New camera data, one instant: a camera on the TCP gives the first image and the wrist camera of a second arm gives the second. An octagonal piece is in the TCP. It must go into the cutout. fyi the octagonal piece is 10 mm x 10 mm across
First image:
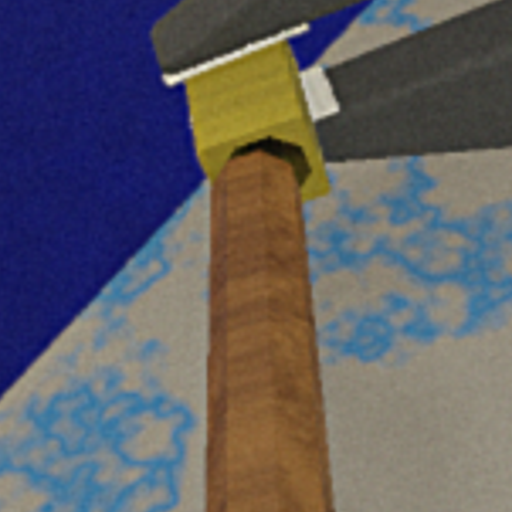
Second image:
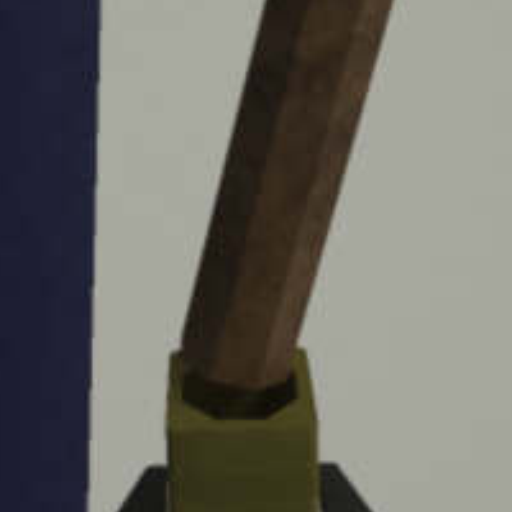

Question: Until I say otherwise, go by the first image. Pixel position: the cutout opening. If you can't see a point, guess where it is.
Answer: (265, 172)

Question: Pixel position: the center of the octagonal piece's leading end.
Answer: (256, 188)

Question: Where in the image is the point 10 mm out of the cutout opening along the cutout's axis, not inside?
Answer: (278, 230)

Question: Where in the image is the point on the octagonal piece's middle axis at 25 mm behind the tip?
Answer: (261, 304)

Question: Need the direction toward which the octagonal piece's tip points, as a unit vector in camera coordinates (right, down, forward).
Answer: [-0.01, -0.38, 0.93]

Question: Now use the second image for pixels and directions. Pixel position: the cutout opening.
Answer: (239, 386)

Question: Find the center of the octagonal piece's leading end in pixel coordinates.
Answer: (231, 364)

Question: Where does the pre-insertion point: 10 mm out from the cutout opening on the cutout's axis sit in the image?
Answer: (237, 288)

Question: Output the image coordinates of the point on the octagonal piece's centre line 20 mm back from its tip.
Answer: (284, 165)

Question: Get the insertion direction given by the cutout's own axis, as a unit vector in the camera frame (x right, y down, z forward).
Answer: [0.03, 0.95, 0.30]

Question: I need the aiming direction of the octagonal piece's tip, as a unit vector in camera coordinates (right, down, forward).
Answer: [-0.22, 0.94, 0.26]

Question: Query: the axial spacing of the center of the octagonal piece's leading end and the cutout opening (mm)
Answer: 1 mm

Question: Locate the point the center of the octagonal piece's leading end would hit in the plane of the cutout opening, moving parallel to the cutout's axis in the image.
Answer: (231, 376)

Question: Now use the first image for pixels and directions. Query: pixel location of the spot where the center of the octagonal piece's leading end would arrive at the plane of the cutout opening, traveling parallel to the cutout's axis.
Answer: (254, 181)

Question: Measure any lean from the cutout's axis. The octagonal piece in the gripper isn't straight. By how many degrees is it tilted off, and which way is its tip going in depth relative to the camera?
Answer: 14°, tip away from the camera

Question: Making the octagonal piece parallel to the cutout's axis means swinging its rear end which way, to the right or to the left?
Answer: Right

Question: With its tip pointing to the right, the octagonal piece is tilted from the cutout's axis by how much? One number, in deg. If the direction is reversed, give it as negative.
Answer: +4

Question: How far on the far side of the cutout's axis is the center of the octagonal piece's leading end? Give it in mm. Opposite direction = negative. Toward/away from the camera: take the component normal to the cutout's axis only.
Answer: +1

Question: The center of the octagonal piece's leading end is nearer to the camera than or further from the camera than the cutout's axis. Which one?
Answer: Further

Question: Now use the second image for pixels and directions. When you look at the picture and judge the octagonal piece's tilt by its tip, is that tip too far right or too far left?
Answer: The tip is too far left.

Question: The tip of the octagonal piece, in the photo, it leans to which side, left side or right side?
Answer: left
